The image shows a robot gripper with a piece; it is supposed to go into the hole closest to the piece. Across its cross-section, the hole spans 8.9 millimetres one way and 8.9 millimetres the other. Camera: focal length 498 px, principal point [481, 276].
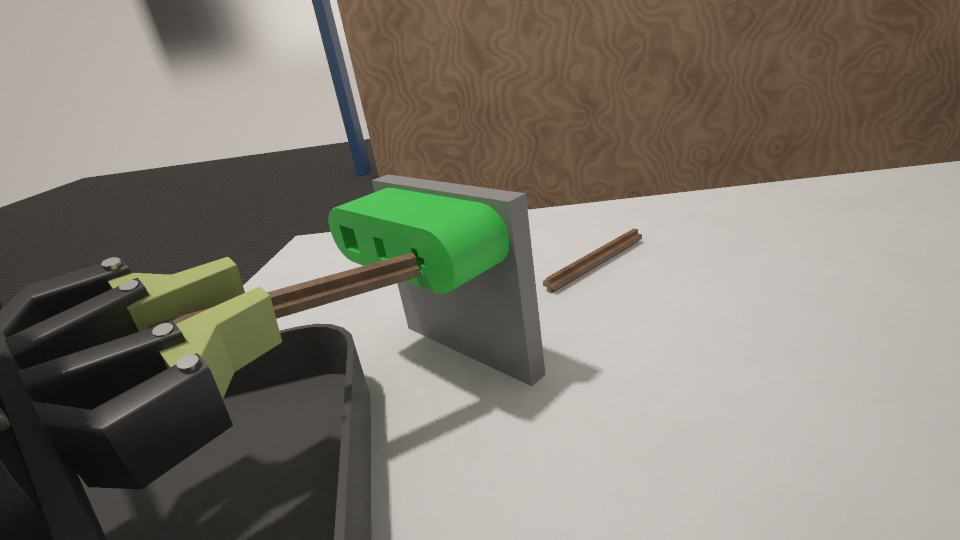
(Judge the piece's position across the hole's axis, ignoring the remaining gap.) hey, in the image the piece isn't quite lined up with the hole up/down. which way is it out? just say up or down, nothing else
down
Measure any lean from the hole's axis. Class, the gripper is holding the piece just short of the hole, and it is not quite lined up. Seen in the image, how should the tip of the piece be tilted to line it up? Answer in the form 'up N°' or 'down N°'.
up 10.9°
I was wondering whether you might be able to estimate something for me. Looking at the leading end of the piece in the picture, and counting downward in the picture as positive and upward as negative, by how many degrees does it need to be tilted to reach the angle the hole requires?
-10.9°
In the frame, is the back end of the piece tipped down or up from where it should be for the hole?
up
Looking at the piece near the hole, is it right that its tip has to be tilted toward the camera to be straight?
No
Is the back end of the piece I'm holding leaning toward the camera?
No.
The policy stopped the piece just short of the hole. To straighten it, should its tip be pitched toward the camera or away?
Its tip should be pitched away from the camera.
